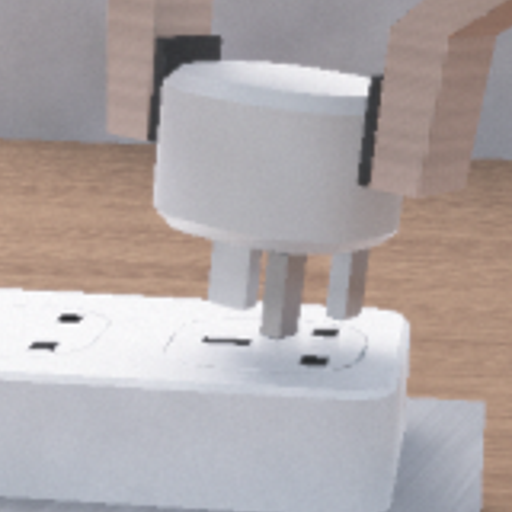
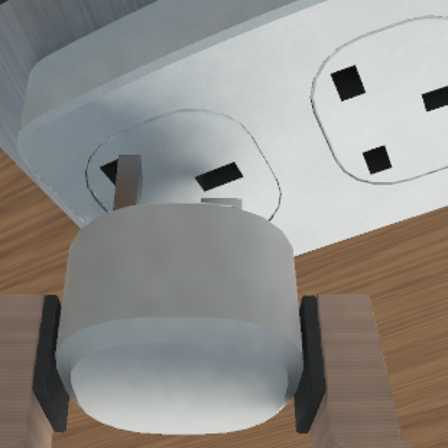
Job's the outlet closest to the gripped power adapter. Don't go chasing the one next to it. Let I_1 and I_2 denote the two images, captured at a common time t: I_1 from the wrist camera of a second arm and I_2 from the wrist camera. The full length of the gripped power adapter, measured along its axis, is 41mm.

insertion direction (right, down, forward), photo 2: [-0.07, -0.84, 0.54]
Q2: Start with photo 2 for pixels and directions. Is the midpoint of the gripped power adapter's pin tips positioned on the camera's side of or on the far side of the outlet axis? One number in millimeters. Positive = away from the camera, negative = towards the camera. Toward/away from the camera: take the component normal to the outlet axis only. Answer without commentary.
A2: -2.1
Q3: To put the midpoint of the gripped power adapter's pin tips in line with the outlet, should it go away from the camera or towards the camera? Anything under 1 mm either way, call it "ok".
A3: away
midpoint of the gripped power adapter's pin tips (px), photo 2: (183, 203)
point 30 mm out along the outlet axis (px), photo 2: (195, 310)
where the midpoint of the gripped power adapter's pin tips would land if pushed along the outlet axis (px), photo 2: (181, 183)
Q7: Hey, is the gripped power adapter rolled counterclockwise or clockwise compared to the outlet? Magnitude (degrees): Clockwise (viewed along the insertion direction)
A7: 26 deg clockwise
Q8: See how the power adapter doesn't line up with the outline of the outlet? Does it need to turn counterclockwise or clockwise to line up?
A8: counterclockwise
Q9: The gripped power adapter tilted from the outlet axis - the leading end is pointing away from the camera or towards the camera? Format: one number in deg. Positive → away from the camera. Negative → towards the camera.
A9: -2
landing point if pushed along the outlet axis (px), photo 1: (265, 346)
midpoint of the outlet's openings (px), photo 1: (267, 343)
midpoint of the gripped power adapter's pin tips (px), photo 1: (266, 315)
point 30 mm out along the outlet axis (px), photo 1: (272, 175)
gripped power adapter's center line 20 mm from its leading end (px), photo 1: (278, 203)
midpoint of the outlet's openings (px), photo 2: (186, 189)
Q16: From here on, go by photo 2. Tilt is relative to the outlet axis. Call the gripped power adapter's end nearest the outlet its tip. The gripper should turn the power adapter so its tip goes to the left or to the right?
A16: So the tip goes to the left.
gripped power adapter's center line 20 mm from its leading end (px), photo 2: (181, 286)
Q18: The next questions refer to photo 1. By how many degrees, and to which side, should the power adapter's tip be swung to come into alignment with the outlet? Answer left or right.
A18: 4 degrees, right
